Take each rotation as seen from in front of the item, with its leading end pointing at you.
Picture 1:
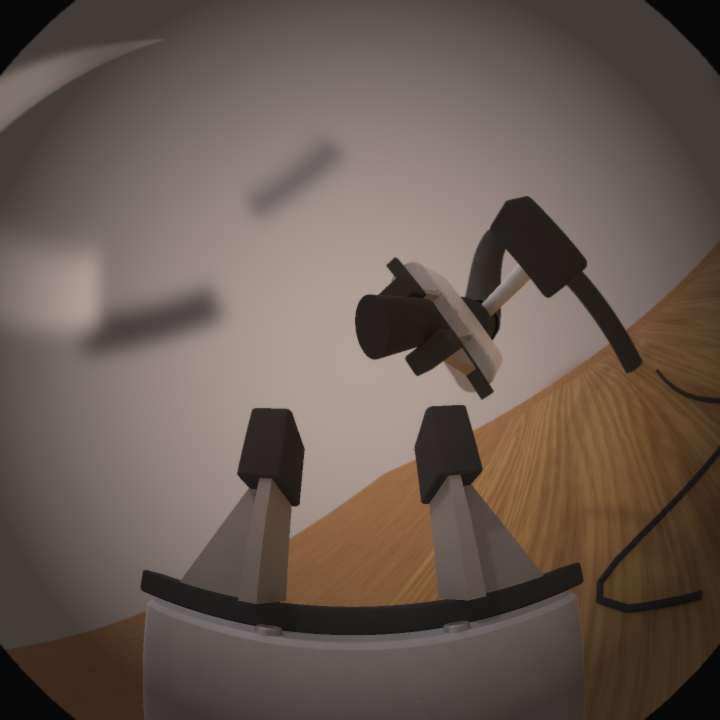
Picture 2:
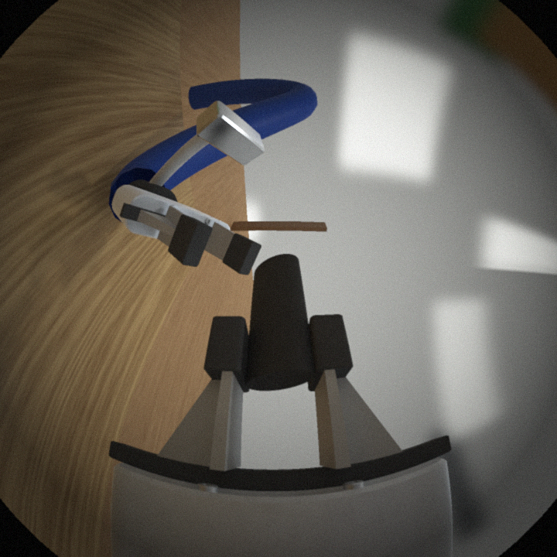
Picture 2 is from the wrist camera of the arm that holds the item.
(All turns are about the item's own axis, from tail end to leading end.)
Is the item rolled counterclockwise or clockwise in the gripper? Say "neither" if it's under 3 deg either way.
clockwise
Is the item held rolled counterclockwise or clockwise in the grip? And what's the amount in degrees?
clockwise, 31 deg
